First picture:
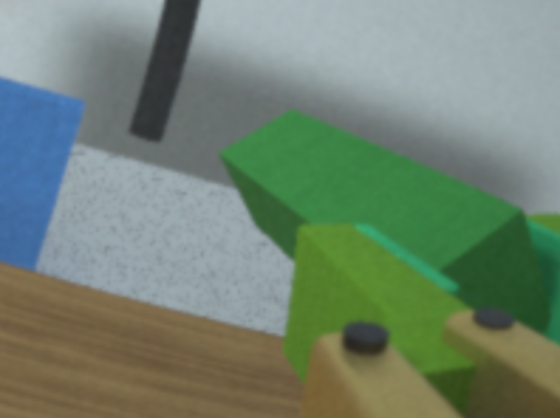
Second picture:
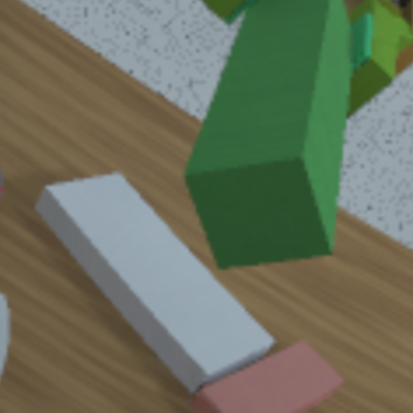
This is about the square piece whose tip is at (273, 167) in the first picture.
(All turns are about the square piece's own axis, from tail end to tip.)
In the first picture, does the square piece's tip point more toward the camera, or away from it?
Away
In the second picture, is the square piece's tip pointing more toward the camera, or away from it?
Toward
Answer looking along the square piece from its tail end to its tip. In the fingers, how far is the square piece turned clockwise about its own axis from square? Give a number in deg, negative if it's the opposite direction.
-31
